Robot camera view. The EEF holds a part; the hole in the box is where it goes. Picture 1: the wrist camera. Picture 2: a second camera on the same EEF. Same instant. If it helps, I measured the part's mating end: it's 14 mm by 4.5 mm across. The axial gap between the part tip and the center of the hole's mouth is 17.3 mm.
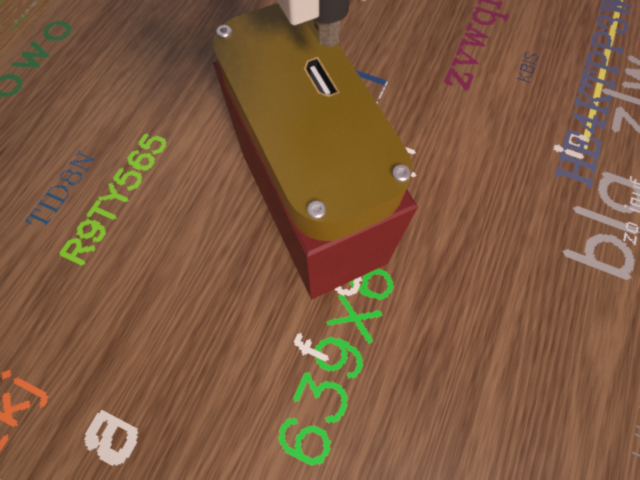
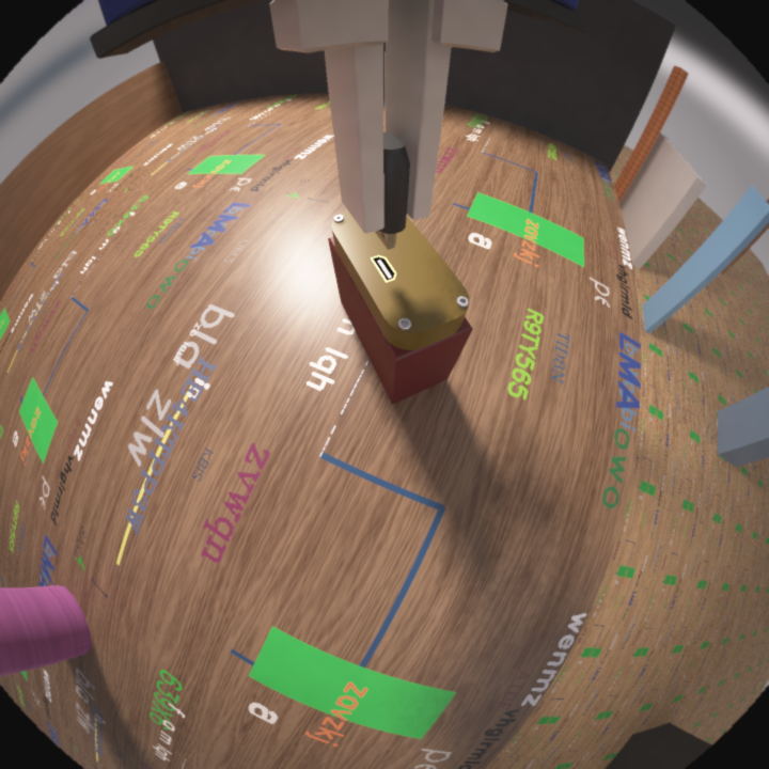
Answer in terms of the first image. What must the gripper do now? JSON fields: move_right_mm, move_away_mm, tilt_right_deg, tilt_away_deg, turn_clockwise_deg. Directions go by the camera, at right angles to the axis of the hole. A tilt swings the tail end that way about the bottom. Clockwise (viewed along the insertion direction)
{"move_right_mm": 0.2, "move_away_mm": 0.0, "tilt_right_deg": 0, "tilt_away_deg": 0, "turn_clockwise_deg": 0}
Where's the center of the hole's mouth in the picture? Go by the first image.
[319, 77]
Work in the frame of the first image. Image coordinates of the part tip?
[319, 29]
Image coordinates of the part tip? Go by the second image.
[385, 237]
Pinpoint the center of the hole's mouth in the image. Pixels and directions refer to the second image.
[384, 267]
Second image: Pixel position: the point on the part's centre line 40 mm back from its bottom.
[385, 140]
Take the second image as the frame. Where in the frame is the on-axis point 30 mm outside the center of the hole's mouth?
[384, 210]
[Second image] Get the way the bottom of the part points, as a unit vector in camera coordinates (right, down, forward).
[0.00, 0.35, 0.94]
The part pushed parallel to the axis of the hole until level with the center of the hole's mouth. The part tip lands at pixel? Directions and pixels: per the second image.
[384, 267]
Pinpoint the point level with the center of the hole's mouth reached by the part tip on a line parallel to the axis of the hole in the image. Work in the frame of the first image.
[319, 77]
